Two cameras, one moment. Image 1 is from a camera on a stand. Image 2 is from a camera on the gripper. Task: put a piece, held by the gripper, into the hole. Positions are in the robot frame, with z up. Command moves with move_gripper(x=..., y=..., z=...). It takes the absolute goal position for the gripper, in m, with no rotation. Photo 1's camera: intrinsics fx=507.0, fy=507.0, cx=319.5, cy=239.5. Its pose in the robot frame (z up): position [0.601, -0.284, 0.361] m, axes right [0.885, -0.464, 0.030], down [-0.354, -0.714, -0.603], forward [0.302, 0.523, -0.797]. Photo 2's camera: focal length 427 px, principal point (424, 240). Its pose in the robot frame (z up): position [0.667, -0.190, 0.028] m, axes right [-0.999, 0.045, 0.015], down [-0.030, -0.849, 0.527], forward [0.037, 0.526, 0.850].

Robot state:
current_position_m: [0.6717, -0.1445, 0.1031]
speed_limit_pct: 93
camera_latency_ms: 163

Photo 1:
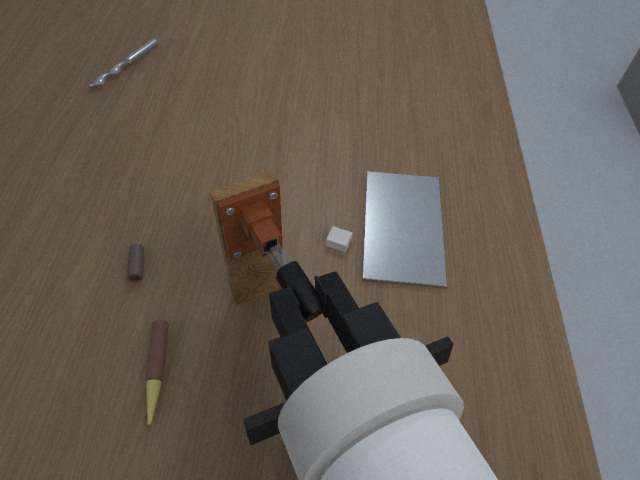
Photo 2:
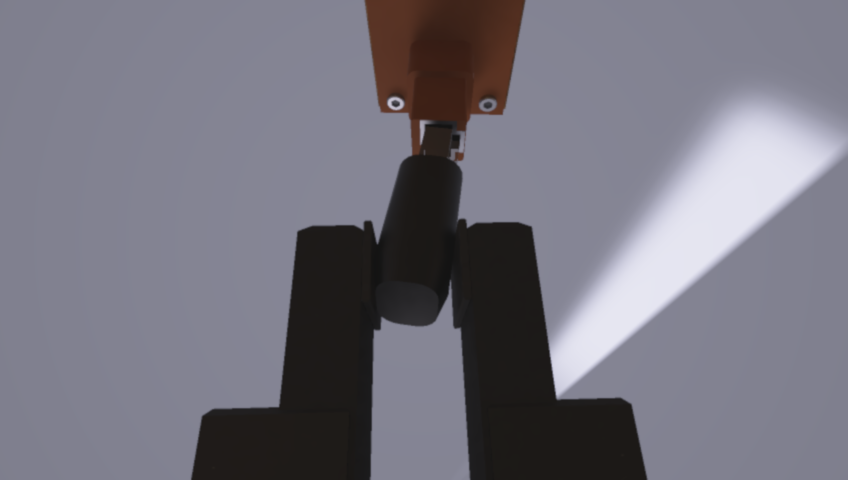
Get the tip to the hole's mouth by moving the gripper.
move_gripper(x=0.6717, y=-0.1418, z=0.1039)
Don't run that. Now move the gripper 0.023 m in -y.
move_gripper(x=0.6717, y=-0.1675, z=0.1031)
